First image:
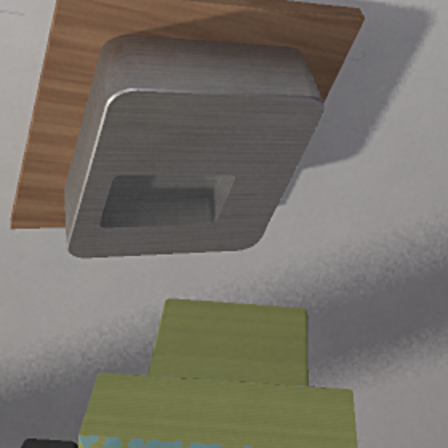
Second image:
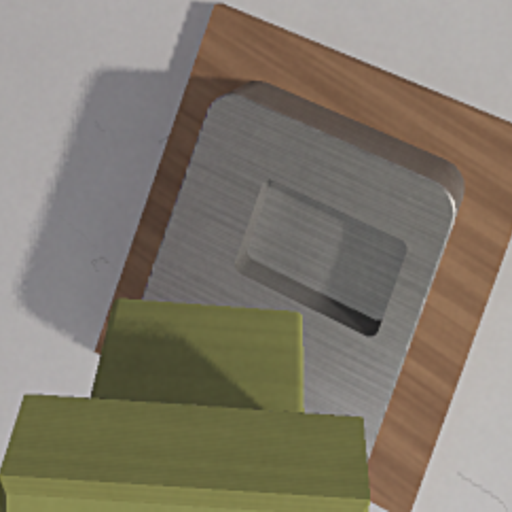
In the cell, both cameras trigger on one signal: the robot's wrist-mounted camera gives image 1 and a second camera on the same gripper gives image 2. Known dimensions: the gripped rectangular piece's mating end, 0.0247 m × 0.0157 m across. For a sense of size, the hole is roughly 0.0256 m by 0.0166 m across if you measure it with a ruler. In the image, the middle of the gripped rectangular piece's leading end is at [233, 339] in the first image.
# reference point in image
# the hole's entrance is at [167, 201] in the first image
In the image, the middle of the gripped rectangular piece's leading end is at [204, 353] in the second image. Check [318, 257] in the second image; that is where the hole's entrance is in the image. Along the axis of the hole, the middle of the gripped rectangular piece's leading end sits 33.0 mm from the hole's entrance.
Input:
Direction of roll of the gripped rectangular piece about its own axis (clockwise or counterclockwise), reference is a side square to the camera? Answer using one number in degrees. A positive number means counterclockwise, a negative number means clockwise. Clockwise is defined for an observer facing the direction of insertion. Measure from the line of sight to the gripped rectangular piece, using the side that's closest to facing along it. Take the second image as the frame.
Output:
1
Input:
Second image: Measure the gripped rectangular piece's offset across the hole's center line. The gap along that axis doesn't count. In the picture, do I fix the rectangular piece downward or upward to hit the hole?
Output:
Fix it upward in the picture.
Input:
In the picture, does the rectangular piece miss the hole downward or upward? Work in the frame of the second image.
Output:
It misses downward in the picture.
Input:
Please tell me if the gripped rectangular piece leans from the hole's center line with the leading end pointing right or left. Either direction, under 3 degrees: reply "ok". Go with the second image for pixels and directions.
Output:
left
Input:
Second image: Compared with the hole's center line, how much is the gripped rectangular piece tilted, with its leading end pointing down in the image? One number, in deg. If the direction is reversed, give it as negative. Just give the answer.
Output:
-20
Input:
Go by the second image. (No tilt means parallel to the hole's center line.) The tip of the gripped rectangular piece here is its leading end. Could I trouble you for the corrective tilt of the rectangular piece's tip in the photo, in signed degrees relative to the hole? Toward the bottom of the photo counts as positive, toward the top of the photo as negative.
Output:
+20°
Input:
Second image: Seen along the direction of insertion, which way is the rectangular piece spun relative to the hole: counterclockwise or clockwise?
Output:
It's spun counterclockwise.
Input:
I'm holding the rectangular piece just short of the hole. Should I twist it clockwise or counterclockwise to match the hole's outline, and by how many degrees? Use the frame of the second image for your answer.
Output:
Clockwise, 12 degrees.
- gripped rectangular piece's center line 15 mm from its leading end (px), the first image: [225, 414]
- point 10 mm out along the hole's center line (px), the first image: [174, 243]
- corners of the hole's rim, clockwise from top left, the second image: [264, 176], [409, 243], [374, 340], [232, 269]
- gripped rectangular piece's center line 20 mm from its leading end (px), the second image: [189, 491]
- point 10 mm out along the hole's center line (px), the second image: [303, 278]
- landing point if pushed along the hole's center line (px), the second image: [275, 268]
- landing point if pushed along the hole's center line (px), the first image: [201, 186]
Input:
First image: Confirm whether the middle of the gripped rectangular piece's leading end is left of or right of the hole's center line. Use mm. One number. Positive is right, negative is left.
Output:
7
